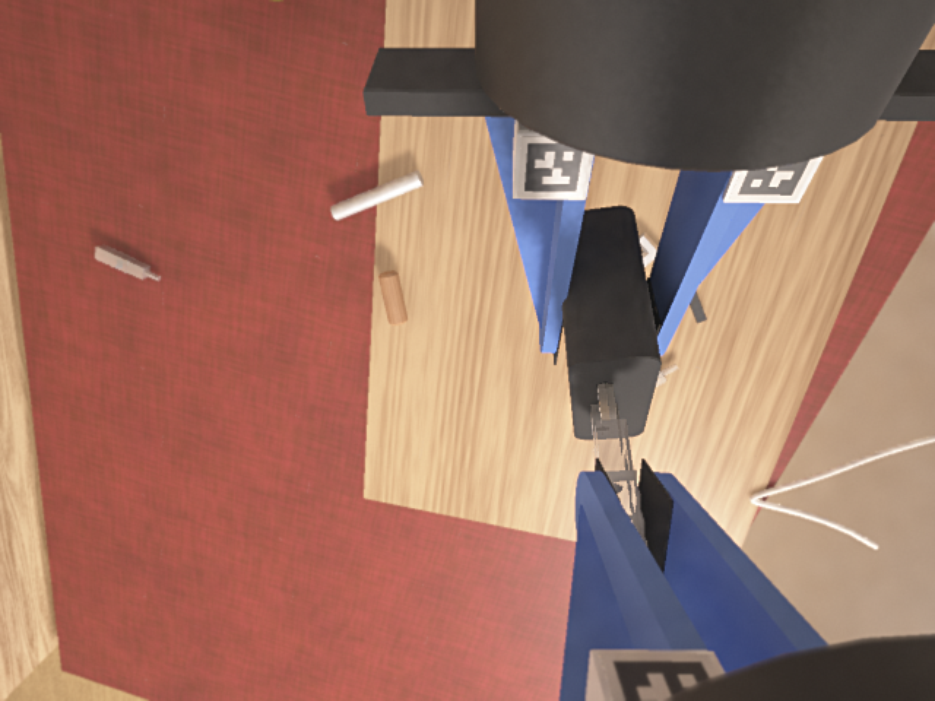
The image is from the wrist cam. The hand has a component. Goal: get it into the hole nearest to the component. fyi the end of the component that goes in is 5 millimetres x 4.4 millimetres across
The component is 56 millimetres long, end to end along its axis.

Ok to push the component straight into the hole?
Yes. It's lined up and straight, so slide it straight in.
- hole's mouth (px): x=604, y=385
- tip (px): x=604, y=385
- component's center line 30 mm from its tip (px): x=618, y=489
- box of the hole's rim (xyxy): [596, 381, 613, 388]
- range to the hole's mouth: 16.4 cm
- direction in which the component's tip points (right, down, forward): [0.00, -0.89, 0.46]
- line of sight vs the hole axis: 68°
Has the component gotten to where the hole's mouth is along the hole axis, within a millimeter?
yes
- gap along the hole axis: 0.2 mm
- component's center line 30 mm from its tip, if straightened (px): x=617, y=489
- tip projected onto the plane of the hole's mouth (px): x=604, y=385
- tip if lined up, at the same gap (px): x=604, y=385
